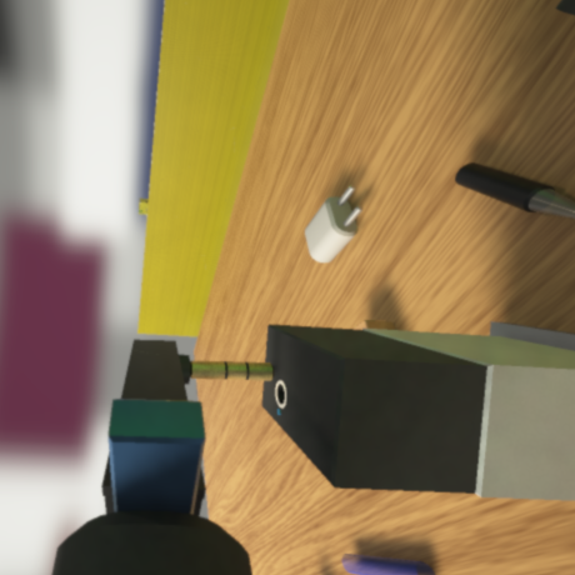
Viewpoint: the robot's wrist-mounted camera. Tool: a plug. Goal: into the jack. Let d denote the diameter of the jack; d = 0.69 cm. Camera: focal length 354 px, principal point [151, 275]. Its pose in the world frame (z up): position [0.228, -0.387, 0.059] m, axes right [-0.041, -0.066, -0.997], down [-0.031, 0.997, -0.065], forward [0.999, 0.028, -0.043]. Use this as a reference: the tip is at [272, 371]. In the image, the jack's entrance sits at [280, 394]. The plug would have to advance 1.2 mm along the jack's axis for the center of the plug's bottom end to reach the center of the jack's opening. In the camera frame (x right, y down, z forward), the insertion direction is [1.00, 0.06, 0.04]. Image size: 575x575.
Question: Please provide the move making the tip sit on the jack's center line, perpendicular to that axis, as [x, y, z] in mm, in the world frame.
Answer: [-5.8, 5.9, 0.0]
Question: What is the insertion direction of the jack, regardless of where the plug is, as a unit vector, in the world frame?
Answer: [0.00, 0.00, -1.00]
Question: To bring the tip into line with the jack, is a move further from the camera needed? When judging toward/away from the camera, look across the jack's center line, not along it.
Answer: No
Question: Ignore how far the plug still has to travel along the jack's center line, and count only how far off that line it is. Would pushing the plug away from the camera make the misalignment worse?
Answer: Yes
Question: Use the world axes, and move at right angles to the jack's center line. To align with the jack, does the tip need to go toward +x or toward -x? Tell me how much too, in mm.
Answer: -x, 5.8 mm
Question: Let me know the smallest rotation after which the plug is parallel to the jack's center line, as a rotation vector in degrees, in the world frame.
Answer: [2, -3, 0]
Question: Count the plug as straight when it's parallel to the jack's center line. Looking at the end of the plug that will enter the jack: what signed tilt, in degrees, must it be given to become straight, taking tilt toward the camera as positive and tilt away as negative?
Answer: -3°
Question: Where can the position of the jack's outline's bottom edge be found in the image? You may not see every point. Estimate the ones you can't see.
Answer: [281, 404]
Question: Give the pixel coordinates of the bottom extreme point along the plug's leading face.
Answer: [272, 378]
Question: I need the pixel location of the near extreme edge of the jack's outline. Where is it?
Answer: [285, 394]
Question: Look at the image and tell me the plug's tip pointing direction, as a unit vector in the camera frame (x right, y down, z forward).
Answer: [1.00, 0.02, -0.01]
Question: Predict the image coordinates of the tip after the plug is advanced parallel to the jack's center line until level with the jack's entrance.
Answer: [275, 371]
